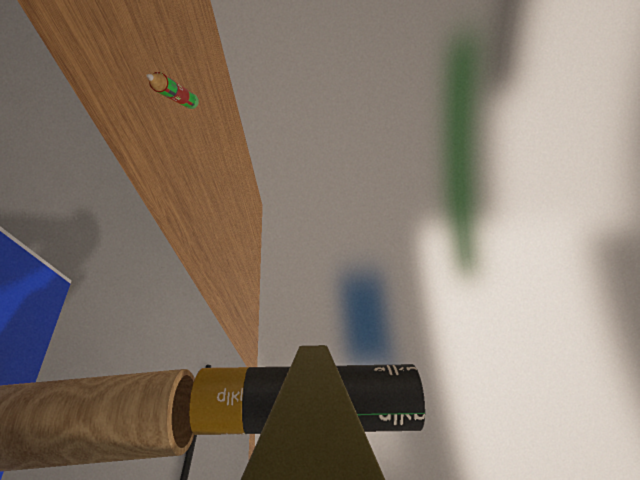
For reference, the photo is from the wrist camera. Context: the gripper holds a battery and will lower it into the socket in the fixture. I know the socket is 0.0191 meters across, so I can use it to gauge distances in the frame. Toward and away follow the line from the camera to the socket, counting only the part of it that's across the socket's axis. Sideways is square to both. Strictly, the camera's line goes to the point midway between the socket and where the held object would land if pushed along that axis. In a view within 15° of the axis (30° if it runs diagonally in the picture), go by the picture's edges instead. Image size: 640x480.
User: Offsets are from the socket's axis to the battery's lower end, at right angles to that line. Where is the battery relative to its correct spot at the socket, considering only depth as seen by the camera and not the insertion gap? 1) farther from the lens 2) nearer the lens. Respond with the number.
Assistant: 1
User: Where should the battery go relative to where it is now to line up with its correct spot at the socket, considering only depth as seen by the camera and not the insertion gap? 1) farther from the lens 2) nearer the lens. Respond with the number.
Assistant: 2
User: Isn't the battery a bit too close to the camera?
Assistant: No
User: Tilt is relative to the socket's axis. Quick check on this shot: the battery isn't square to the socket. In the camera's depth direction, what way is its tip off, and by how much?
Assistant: Toward the camera, 2°
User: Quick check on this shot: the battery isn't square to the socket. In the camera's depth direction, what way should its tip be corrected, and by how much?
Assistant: Away from the camera, 2°
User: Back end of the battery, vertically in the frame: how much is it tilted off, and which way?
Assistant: 4°, down
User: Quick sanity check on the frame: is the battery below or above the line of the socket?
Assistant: Above
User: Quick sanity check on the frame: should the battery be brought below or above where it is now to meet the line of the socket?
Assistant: Below
